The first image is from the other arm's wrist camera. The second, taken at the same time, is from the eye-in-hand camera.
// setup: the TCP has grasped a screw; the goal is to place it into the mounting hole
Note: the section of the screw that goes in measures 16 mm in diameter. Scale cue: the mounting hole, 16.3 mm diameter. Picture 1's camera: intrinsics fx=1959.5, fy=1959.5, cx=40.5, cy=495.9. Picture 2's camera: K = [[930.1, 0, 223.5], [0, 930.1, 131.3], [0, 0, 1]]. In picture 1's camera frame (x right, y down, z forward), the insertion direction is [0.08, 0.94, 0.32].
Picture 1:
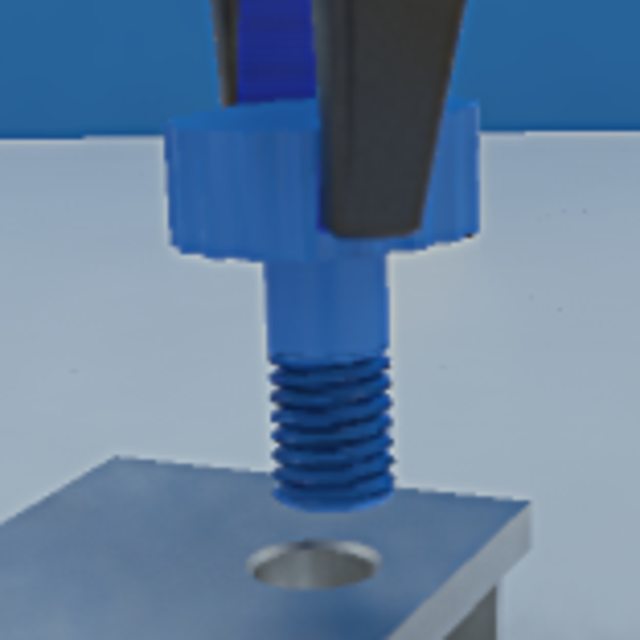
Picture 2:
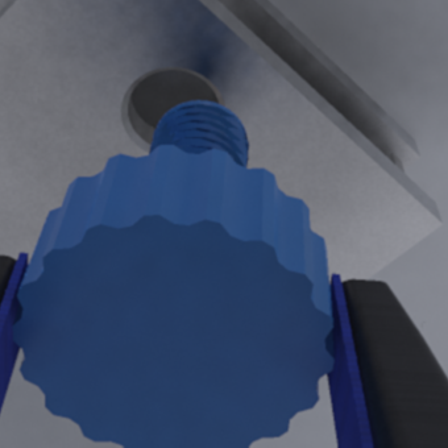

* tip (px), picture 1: [334, 496]
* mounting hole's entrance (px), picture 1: [314, 563]
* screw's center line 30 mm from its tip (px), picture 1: [325, 267]
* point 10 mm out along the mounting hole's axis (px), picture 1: [311, 493]
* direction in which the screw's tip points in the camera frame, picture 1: [0.08, 0.96, 0.28]
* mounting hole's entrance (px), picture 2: [173, 114]
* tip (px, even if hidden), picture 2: [201, 140]
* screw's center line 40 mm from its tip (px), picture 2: [179, 298]
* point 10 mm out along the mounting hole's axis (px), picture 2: [170, 143]
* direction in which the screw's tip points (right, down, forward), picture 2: [0.05, -0.49, 0.87]
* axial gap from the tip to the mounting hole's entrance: 11.0 mm
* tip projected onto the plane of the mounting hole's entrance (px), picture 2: [203, 108]
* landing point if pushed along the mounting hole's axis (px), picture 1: [337, 575]
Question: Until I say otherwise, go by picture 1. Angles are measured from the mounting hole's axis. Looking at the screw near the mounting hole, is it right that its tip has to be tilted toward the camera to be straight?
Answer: No
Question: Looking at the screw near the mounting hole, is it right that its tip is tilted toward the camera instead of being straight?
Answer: Yes
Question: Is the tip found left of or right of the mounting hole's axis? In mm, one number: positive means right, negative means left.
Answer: 2.9
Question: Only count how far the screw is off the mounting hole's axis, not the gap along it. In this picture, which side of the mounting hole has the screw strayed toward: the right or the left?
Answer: It has strayed toward the right.
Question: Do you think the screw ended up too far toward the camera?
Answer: Yes
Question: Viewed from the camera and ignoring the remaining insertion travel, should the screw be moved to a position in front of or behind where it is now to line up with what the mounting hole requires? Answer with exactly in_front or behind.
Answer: behind
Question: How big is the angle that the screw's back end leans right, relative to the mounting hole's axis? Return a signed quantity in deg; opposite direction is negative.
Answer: 0
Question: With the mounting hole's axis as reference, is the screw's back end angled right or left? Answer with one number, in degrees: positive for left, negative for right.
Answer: 0
